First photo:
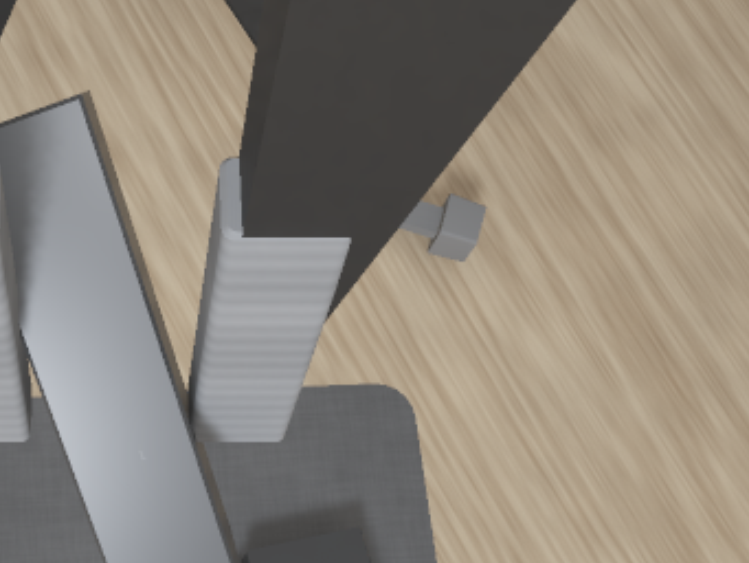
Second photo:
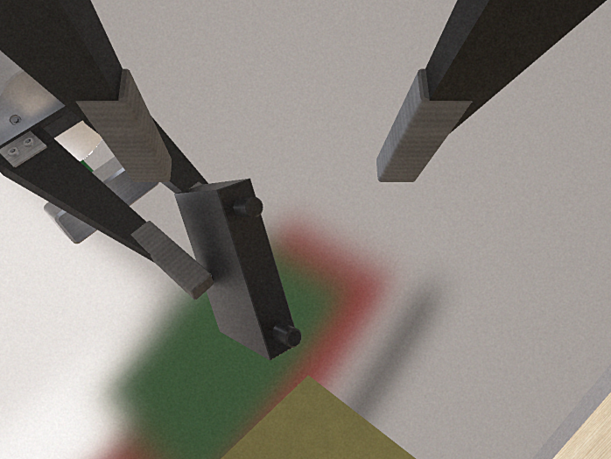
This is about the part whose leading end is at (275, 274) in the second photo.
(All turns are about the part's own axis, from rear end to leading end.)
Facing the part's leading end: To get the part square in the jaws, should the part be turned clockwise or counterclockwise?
counterclockwise
